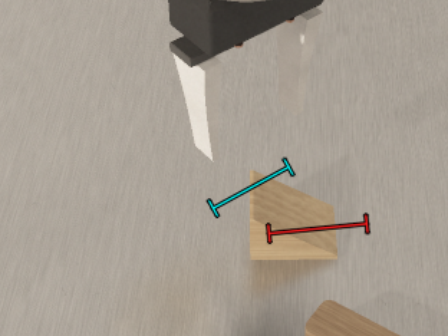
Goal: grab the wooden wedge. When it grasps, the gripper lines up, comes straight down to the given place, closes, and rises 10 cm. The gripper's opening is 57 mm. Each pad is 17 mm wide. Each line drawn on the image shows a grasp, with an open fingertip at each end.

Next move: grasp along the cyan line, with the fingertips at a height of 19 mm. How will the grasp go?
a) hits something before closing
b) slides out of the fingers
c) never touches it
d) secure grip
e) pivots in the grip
b
